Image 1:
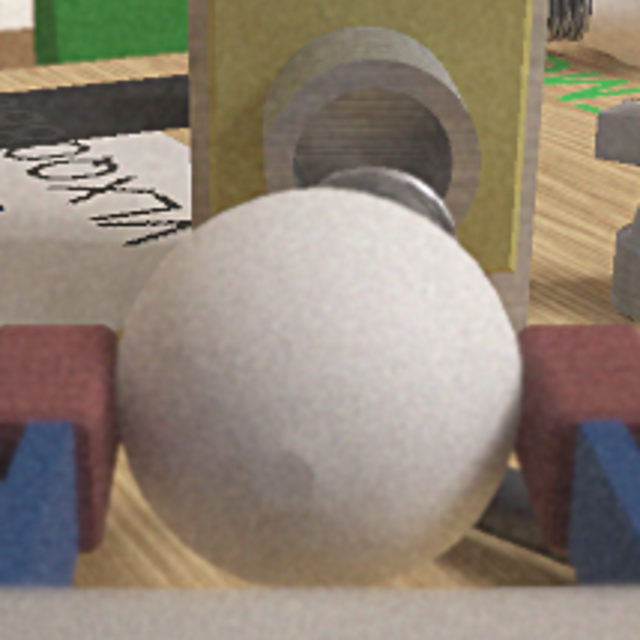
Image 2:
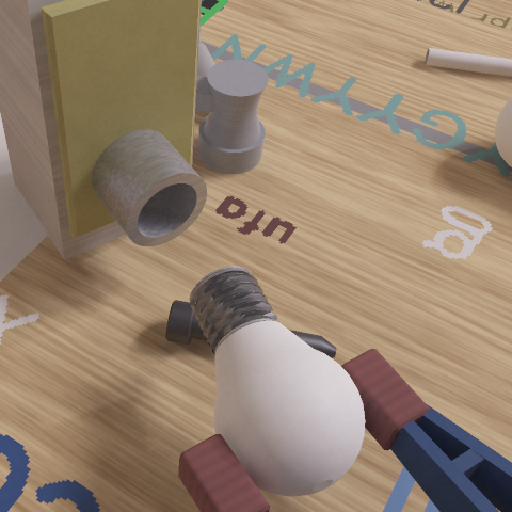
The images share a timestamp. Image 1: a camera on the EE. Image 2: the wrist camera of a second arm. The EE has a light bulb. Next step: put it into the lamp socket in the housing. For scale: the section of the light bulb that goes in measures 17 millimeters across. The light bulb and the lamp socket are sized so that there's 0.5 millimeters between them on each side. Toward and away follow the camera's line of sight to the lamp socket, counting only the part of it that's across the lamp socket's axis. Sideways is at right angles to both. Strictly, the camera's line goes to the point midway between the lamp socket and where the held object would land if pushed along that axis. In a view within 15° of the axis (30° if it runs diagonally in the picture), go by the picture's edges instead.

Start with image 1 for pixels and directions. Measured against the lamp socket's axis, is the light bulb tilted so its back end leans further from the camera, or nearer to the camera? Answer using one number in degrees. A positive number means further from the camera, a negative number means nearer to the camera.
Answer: -3

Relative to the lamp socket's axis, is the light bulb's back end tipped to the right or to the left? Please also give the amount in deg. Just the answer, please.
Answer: left, 10°
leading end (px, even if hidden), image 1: (373, 246)
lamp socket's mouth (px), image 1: (373, 166)
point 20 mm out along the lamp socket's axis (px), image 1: (387, 220)
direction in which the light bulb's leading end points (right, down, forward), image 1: [0.17, -0.38, 0.91]
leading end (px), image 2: (220, 288)
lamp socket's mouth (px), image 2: (167, 211)
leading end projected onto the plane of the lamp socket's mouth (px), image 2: (161, 214)
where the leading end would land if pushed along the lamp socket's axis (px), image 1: (355, 169)

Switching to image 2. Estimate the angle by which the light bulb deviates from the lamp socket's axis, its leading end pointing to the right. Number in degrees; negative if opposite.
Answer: +10

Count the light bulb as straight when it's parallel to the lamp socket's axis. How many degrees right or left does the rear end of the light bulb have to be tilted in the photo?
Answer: 10° right.
